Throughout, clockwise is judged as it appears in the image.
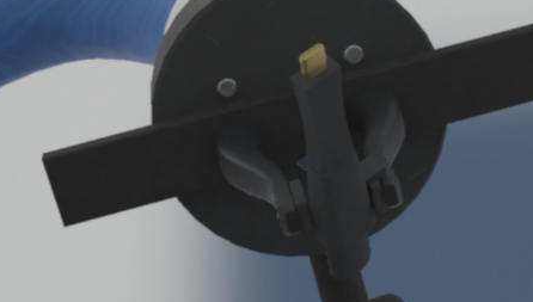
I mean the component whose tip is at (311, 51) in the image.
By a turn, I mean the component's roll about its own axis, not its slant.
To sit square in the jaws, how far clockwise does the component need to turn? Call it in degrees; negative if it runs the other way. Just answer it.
25

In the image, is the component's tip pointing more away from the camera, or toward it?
Toward

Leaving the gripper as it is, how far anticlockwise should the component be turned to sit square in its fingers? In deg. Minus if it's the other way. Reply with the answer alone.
-25
